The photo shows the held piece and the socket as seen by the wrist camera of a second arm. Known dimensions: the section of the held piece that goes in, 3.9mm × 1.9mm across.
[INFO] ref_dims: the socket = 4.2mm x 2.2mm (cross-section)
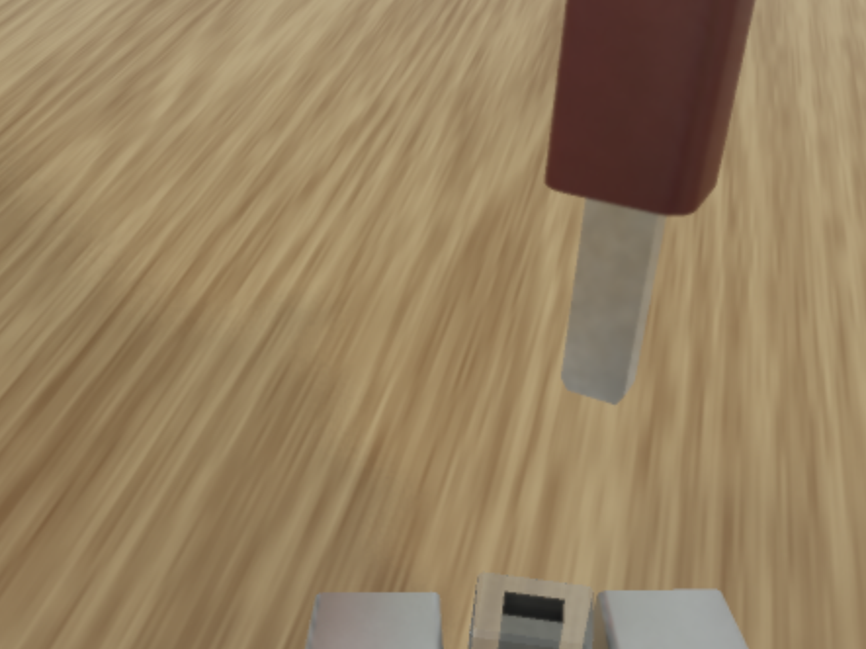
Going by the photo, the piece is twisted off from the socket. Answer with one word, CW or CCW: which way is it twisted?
CW

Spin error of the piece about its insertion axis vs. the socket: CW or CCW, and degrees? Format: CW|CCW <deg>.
CW 20

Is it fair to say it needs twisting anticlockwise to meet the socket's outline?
Yes

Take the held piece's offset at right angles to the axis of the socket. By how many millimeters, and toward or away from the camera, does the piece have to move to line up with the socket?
2.1 mm toward the camera.

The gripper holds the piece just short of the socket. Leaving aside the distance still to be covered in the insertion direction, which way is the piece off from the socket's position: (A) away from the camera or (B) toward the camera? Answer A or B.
A

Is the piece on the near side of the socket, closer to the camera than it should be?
No

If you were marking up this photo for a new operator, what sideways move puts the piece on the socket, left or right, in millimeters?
Left, 1.8 mm
